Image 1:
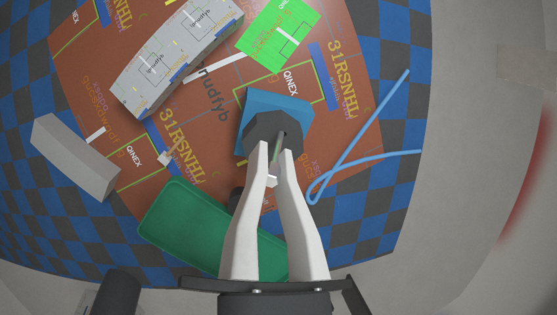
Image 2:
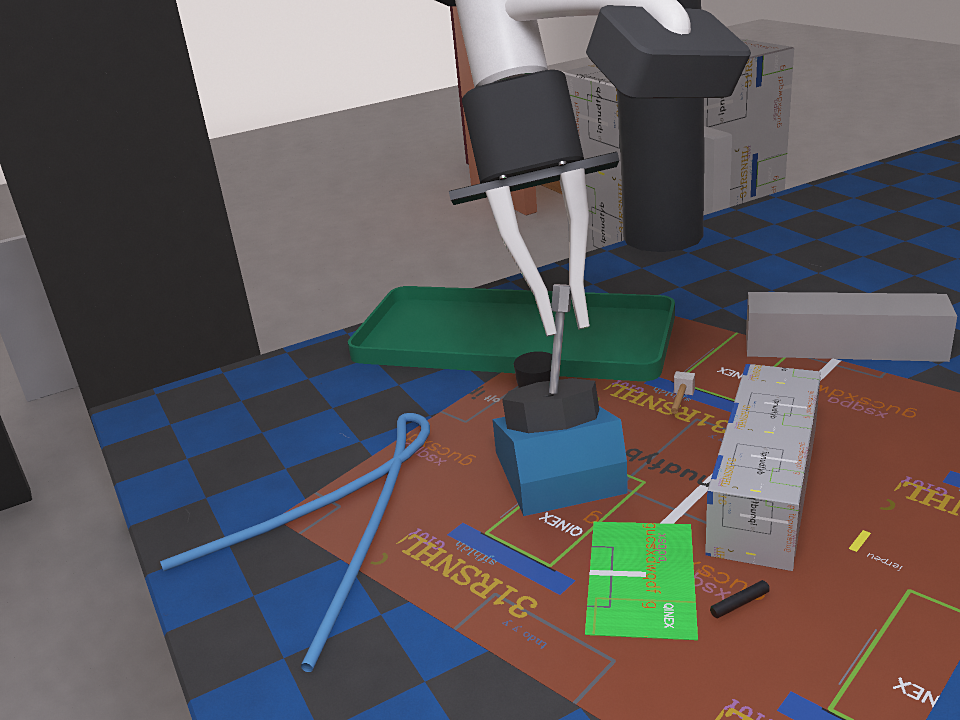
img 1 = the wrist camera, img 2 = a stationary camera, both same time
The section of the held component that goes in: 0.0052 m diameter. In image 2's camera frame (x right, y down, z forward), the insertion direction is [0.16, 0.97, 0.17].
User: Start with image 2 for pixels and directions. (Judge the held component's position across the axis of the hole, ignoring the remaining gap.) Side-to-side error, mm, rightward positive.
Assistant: 3 mm
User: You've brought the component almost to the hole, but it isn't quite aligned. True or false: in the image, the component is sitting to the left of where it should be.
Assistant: False
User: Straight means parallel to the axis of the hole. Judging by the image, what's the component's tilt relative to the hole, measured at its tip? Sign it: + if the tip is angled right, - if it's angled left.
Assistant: -14°
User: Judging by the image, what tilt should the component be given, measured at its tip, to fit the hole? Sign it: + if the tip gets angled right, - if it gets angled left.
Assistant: 14°
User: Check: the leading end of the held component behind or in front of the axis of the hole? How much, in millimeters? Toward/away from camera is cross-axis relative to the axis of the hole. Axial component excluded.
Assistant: In front, 1 mm
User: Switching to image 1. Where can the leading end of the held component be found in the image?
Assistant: x=281, y=133
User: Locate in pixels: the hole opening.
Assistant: x=283, y=134
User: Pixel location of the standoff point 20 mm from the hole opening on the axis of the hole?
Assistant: x=285, y=149
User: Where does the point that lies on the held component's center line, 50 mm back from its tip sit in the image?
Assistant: x=272, y=169
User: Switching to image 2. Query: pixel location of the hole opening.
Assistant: x=548, y=395
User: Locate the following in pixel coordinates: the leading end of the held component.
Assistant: x=553, y=392
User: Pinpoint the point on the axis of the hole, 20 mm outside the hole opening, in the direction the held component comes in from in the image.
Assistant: x=543, y=362
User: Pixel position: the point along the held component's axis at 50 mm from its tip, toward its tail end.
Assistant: x=560, y=307
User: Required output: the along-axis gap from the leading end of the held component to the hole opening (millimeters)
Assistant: 2 mm
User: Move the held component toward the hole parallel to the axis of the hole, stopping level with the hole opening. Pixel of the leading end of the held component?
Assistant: x=553, y=395
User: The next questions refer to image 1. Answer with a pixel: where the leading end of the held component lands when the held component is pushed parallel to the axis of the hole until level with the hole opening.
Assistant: x=280, y=132
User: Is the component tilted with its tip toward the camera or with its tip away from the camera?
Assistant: It's tilted 8° with its tip away from the camera.
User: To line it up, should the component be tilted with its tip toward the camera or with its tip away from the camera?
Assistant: Tilt it 8° with its tip toward the camera.
